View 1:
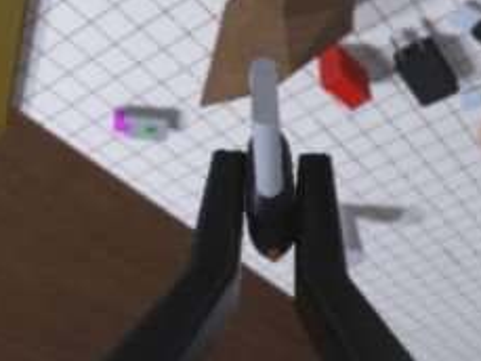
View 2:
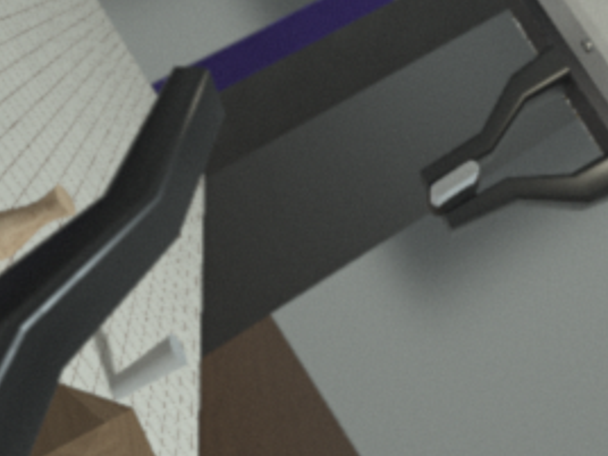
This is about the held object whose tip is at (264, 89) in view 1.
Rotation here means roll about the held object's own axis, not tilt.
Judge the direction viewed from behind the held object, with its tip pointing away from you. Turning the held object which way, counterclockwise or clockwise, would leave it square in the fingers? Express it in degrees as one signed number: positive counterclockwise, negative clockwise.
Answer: 4
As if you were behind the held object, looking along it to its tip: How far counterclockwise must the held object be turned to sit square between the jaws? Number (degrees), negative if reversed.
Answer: 4
